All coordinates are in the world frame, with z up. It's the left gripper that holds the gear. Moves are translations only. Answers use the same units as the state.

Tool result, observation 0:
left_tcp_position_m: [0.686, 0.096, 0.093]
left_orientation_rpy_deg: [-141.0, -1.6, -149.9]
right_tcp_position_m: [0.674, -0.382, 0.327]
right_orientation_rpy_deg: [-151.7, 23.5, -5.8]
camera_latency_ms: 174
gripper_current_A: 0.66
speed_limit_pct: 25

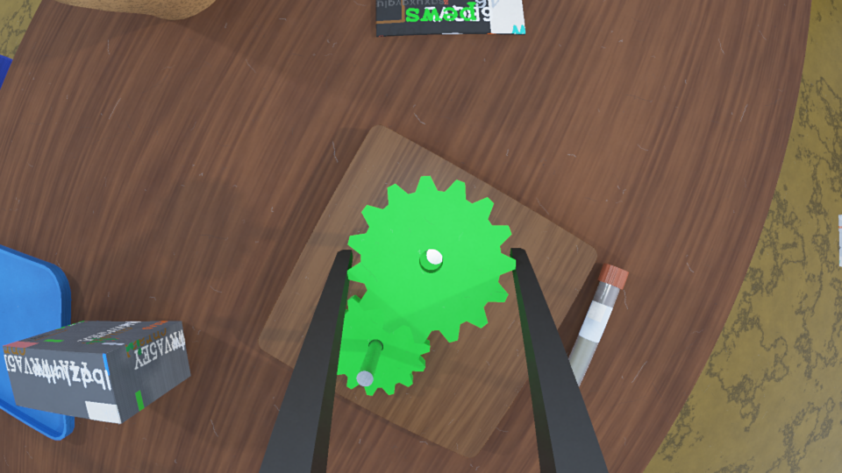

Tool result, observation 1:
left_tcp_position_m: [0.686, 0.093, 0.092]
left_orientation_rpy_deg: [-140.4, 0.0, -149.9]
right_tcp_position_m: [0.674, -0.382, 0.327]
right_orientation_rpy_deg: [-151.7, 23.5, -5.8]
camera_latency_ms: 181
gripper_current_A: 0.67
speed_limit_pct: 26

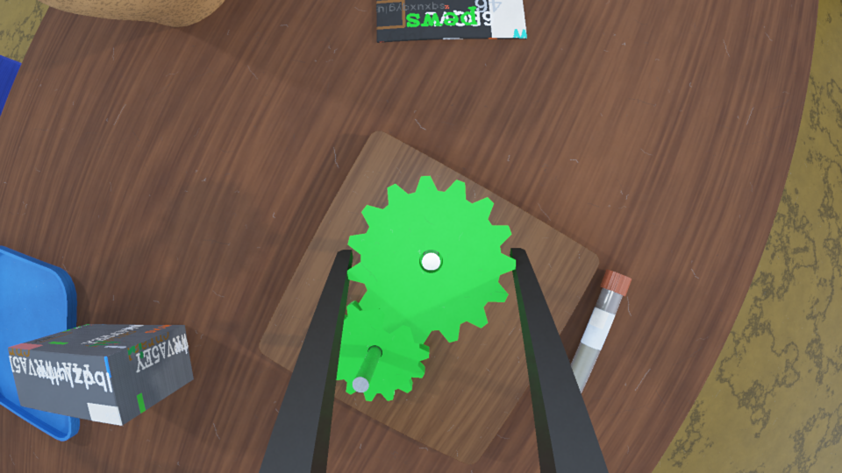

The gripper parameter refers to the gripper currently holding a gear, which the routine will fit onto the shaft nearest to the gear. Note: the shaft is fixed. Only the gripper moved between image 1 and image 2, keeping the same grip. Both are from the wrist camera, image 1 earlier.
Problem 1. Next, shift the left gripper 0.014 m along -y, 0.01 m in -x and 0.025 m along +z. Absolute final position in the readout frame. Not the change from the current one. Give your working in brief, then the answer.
Now at [0.686, 0.093, 0.092]
Move by [-0.010, -0.014, 0.025]
x: 0.686 - 0.010 = 0.676
y: 0.093 - 0.014 = 0.079
z: 0.092 + 0.025 = 0.117
Final answer: [0.676, 0.079, 0.117]

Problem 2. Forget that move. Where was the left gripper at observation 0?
[0.686, 0.096, 0.093]

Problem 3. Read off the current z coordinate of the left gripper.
0.092
